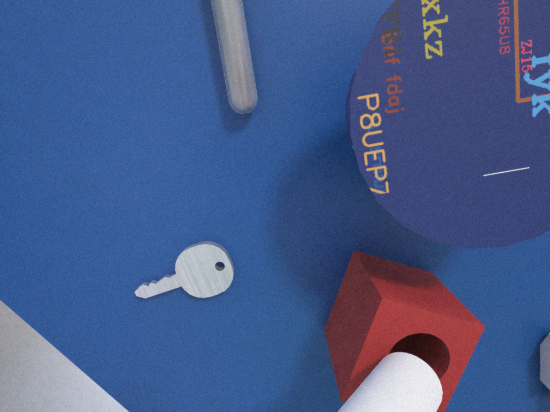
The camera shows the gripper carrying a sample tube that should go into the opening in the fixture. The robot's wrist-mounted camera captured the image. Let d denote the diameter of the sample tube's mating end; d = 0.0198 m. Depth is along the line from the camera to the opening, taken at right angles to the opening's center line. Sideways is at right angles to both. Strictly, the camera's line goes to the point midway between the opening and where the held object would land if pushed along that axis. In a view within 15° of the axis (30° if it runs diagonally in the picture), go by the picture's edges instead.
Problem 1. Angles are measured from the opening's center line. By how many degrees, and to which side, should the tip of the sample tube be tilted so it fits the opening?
31° to the left

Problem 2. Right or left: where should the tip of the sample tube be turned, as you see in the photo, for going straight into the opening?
left

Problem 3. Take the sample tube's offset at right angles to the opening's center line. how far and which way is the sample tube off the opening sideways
5.4 mm left

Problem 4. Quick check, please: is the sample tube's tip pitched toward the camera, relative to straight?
No

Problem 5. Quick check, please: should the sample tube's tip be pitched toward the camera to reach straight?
Yes

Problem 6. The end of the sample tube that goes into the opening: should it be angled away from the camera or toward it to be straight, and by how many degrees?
Toward the camera, 23°
